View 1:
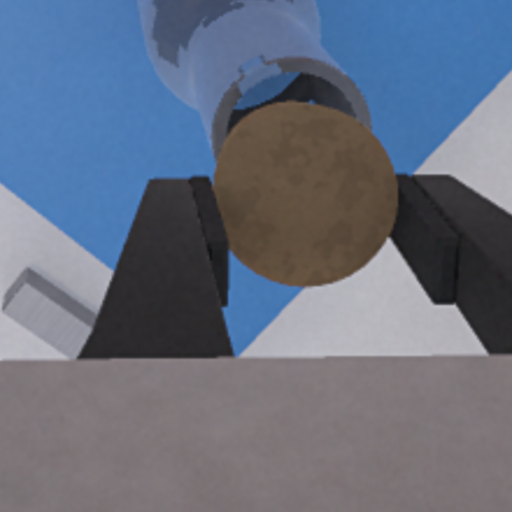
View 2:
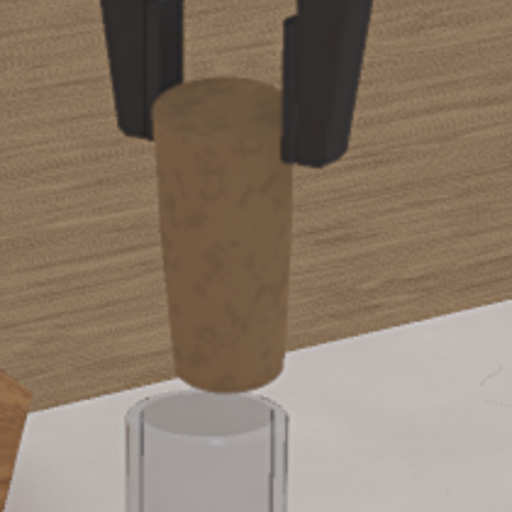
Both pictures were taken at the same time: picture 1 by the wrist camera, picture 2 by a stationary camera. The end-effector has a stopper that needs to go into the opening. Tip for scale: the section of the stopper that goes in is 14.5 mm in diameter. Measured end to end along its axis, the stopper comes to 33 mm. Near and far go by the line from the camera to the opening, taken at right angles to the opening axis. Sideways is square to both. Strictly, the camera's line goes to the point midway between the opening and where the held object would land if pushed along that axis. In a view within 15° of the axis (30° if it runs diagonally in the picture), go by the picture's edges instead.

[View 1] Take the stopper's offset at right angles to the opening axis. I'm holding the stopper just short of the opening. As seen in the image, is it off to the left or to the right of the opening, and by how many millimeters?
To the left, 2.4 mm
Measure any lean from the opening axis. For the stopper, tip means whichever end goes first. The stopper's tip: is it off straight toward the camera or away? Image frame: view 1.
Away, by 13°.
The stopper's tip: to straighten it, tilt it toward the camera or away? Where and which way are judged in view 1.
Toward, by 13°.
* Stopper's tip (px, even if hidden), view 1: (281, 160)
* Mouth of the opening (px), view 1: (291, 136)
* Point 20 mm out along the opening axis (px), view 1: (324, 192)
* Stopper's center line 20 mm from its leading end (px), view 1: (293, 180)
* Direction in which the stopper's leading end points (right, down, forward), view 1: [0.11, -0.05, 0.99]
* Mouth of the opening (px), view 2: (207, 414)
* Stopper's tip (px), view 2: (229, 364)
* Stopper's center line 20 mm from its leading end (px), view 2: (225, 210)
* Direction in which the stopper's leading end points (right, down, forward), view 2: [0.00, 0.87, 0.49]
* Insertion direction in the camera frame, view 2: [-0.02, 0.96, 0.27]
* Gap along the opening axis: 0.60 cm
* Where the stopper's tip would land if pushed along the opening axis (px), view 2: (228, 414)
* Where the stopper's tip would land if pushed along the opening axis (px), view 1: (273, 145)
